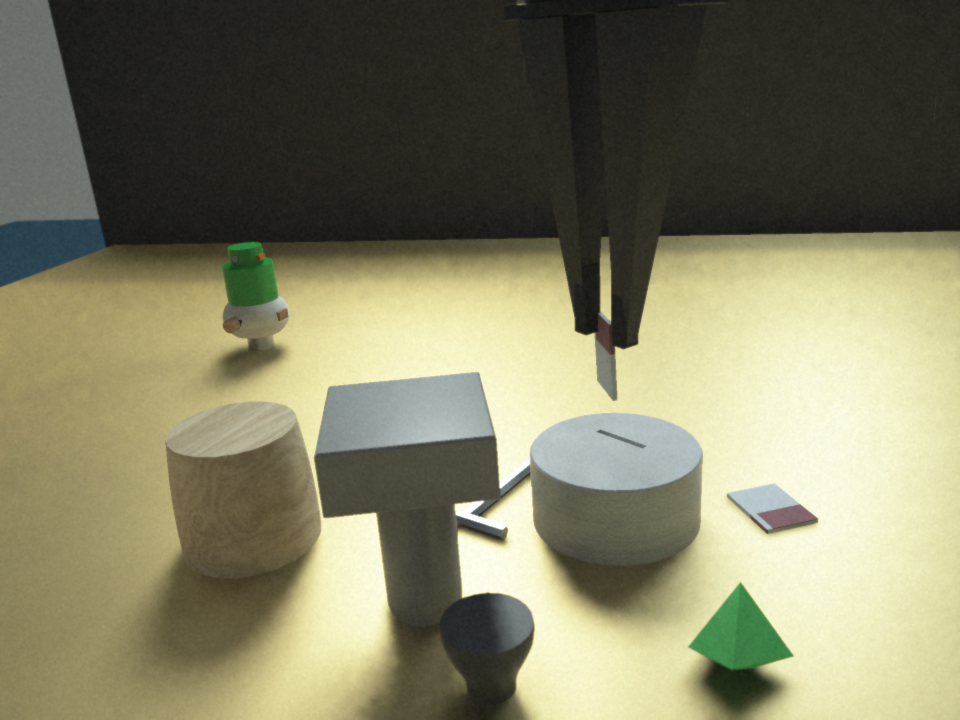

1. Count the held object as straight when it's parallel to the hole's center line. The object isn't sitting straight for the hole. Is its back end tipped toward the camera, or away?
Away
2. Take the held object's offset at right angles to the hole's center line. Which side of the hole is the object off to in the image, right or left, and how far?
Left, 6 mm
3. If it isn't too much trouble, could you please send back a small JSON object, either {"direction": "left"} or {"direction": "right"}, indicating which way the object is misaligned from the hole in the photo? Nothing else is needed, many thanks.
{"direction": "left"}
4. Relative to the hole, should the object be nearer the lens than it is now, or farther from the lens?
Farther
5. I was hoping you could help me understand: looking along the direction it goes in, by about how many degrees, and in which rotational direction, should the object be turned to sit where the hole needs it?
35.9° counterclockwise
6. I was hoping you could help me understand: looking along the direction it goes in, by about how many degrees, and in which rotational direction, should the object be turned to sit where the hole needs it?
35.9° counterclockwise
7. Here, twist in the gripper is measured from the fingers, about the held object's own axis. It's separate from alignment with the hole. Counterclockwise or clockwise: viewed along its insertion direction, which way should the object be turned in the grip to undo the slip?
It should be turned counterclockwise in the grip.
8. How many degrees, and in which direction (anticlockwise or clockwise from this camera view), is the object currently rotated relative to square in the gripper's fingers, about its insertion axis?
27.0°, clockwise
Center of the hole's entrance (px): (620, 438)
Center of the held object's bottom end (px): (607, 390)
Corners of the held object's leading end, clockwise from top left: (597, 381), (601, 380), (617, 400), (612, 401)
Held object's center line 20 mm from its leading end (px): (604, 344)
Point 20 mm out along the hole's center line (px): (620, 396)
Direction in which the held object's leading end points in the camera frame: [0.10, 0.94, 0.32]
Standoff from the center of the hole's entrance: 25 mm
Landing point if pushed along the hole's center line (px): (607, 444)
